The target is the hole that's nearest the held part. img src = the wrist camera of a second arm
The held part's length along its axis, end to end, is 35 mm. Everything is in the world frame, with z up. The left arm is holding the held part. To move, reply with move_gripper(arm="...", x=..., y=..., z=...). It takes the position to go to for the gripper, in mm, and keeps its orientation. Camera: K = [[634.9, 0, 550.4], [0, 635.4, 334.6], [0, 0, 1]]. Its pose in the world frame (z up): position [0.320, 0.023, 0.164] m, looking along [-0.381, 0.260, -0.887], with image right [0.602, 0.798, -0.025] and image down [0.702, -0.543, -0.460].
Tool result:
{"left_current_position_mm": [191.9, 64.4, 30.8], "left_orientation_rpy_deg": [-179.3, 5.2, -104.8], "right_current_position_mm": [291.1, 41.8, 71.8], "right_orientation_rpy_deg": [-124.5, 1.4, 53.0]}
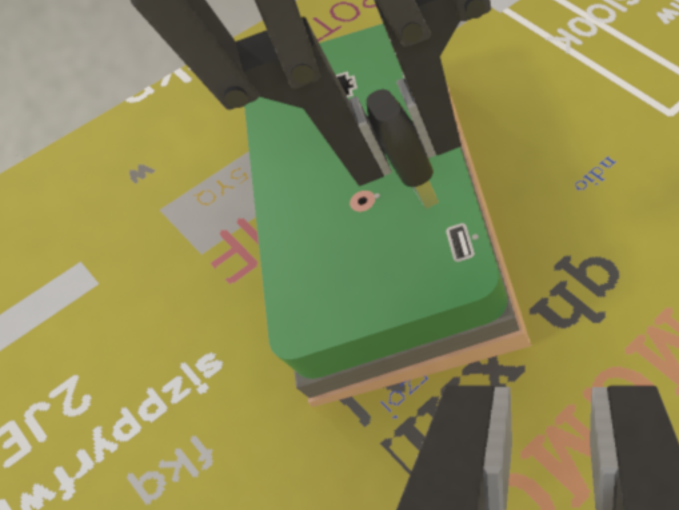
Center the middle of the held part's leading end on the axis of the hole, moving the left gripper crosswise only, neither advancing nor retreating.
move_gripper(arm="left", x=197.7, y=67.2, z=31.2)
